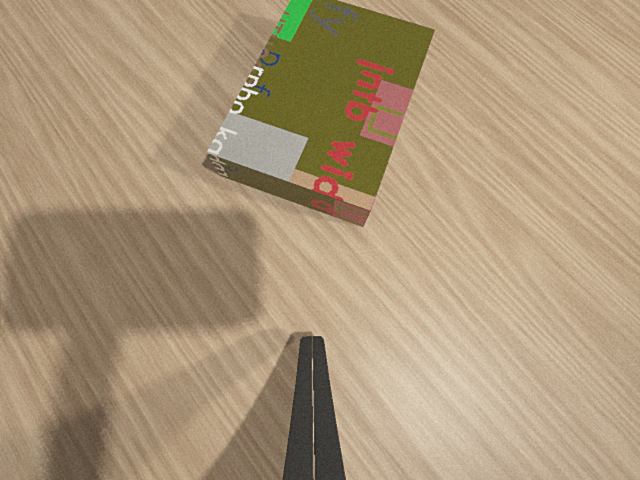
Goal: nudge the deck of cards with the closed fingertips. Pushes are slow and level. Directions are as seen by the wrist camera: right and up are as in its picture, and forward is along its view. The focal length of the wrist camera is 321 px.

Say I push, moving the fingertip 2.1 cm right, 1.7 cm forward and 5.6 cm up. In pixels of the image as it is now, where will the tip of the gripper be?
(370, 174)

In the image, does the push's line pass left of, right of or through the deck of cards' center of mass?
Right of it

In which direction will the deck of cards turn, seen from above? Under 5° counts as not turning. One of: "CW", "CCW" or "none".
CCW

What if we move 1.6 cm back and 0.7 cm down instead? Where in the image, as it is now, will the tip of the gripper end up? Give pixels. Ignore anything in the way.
(310, 386)
